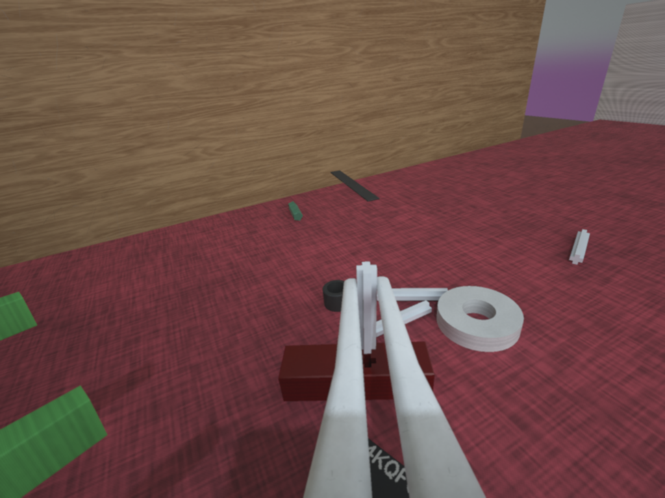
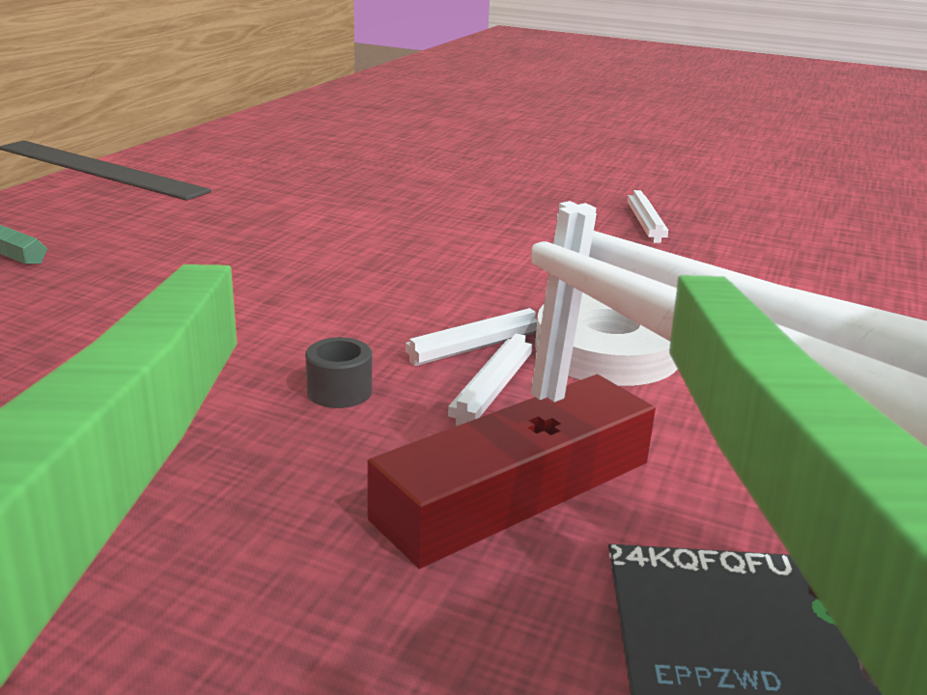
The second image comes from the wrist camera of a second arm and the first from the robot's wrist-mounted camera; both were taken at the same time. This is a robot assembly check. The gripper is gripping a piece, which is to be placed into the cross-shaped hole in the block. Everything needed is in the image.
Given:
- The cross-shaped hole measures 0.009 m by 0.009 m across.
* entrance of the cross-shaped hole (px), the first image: (367, 360)
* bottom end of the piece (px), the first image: (366, 346)
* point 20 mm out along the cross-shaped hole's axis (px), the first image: (366, 332)
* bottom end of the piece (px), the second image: (547, 392)
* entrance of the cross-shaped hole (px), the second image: (544, 425)
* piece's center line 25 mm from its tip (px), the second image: (561, 306)
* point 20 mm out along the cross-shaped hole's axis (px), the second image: (550, 359)
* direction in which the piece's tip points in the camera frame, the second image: [-0.10, 0.87, 0.48]
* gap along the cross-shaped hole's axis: 10.3 mm
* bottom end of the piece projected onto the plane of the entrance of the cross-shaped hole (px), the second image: (544, 425)
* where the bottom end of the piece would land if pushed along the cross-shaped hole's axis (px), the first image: (367, 360)

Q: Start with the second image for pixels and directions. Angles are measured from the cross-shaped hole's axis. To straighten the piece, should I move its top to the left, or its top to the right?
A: Top to the left

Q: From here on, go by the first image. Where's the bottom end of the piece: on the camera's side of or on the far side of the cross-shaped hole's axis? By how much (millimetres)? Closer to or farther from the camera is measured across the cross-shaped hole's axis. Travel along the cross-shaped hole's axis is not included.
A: 0.0 mm
